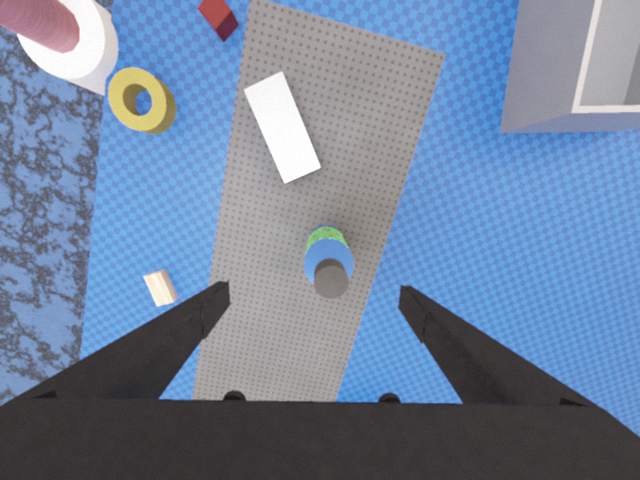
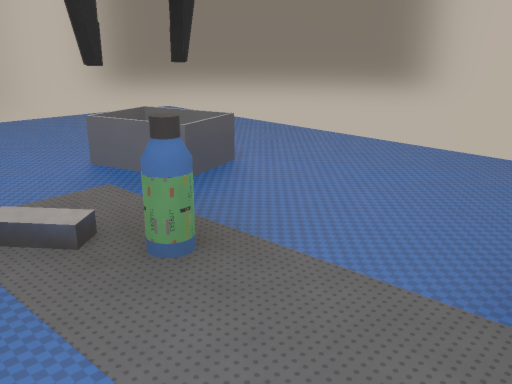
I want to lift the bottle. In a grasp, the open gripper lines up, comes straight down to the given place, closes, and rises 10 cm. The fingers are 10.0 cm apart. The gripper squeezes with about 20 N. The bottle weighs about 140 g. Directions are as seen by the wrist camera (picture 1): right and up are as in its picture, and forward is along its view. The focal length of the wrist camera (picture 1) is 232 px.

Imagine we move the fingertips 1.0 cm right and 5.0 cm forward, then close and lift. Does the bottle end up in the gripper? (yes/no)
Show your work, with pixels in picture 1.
Open fingertips: [266, 278] and [390, 281]
Their height above the table: 12.9 cm
Way in: clear.
The fingers overlap it by 0.3 cm from their tips.
Width at the pads: 2.7 cm
Once gripped, the pads press on it head-on.
Weight: about 140 g
Center of mass: [327, 254], 0.1 cm horizontally from the middle of where it's gripped
The pads can hold that.
Answer: yes

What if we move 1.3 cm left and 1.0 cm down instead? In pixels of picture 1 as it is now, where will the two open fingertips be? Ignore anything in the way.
[208, 309] and [377, 313]

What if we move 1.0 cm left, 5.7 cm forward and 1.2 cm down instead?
[244, 292] and [364, 294]

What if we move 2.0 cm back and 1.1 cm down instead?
[213, 323] and [412, 327]

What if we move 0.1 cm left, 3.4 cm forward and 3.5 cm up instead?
[246, 234] and [382, 237]
